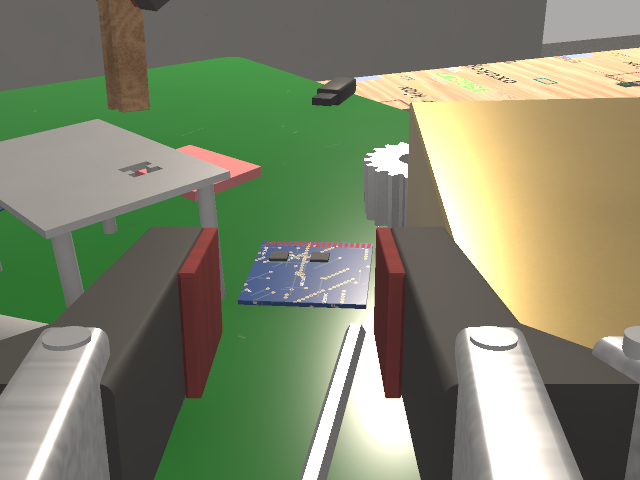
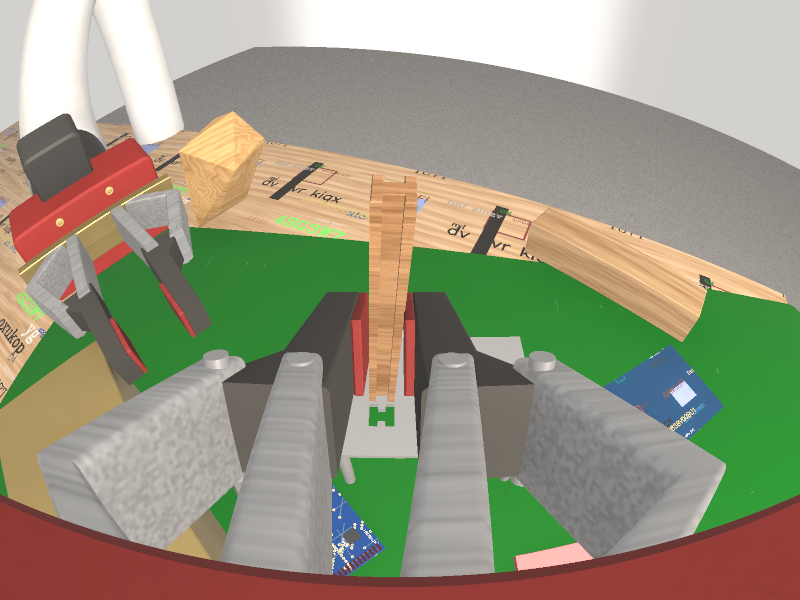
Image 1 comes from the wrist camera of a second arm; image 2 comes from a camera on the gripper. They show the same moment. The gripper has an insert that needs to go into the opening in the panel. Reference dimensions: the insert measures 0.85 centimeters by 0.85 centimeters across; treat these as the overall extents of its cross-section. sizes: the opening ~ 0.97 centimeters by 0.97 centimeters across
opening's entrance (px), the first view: (140, 169)
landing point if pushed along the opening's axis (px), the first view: (138, 168)
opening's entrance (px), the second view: (381, 415)
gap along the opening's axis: 17.8 mm
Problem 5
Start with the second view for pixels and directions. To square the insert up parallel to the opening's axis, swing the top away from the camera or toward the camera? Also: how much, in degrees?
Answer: away, 7°
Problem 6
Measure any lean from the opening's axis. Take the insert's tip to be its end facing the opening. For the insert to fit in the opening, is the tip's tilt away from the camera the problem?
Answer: Yes
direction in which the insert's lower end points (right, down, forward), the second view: [-0.06, 0.61, 0.79]
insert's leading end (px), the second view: (381, 390)
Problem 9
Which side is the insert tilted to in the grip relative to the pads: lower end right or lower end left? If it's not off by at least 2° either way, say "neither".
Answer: left
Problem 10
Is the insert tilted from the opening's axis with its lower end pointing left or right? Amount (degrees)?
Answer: left, 3°
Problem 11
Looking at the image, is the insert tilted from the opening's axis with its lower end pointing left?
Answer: yes
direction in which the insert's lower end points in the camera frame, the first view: [-0.01, 0.94, 0.33]
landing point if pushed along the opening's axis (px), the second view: (383, 414)
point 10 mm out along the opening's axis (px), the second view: (380, 402)
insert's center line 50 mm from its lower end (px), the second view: (386, 303)
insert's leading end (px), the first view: (129, 109)
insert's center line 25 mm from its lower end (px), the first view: (121, 16)
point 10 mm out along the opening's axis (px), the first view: (135, 136)
